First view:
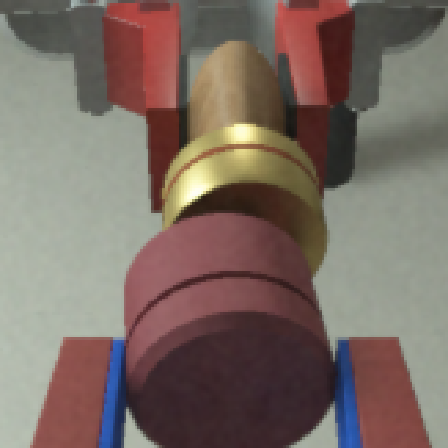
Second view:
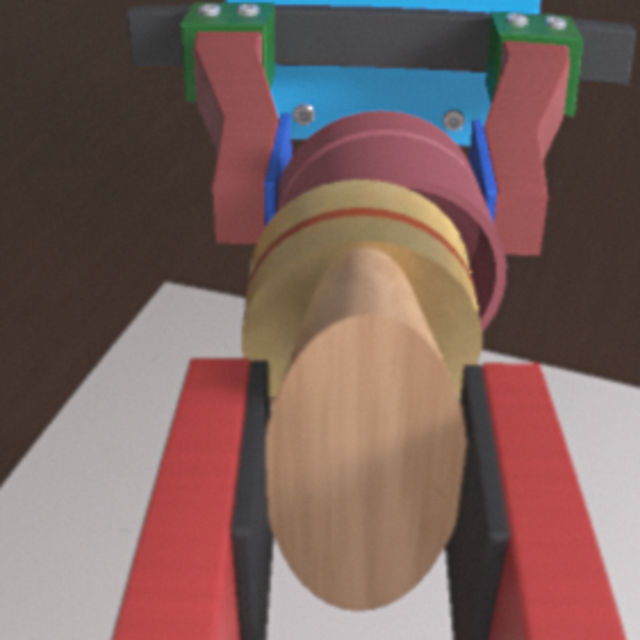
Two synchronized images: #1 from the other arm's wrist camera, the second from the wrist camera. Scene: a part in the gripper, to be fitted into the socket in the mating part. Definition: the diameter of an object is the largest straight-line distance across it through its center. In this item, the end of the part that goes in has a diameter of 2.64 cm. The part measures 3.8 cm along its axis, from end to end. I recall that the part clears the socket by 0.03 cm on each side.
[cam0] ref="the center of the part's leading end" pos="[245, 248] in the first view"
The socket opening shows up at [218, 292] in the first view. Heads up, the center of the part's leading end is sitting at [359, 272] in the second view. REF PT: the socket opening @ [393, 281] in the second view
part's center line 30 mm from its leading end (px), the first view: [237, 151]
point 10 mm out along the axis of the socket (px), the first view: [212, 254]
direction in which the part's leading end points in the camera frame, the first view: [0.04, 0.64, -0.77]
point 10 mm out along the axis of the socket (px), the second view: [402, 324]
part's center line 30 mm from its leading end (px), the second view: [363, 429]
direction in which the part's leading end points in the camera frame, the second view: [0.03, -0.67, 0.74]
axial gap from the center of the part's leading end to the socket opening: 4.9 mm
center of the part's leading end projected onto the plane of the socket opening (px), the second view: [356, 252]
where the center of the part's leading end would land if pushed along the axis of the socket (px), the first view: [249, 267]
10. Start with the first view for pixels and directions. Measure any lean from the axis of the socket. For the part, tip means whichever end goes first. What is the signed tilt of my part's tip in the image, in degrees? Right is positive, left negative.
-3.9°
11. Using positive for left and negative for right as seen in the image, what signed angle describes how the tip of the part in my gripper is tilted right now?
3.9°
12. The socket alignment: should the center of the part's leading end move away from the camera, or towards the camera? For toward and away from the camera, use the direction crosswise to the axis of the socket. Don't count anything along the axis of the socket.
away
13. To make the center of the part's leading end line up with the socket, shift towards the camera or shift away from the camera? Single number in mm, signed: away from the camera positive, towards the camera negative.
3.7
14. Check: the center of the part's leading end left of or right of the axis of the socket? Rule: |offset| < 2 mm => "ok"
right
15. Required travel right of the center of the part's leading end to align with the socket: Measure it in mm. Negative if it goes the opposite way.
-5.5
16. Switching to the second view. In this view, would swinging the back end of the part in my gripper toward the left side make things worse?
Yes
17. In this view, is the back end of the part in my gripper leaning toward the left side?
Yes
